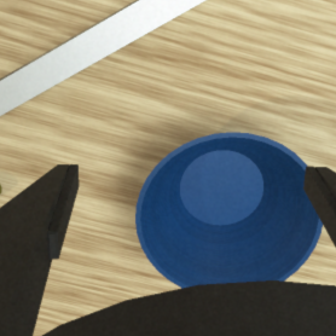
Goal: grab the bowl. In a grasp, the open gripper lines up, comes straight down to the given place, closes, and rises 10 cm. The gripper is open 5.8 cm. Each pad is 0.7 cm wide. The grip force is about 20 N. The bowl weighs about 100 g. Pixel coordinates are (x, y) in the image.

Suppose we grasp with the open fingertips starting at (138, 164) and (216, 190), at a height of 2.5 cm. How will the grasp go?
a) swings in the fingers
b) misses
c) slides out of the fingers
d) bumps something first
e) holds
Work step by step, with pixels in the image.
Way in: clear.
The fingers overlap it by 2.1 cm from their tips.
Width at the pads: 1.7 cm
Once gripped, the pads press on it about 20° from head-on.
Weight: about 100 g
Center of mass: (224, 199), 5.5 cm horizontally from the middle of where it's gripped
That's more twist than the pads can resist.
Answer: a
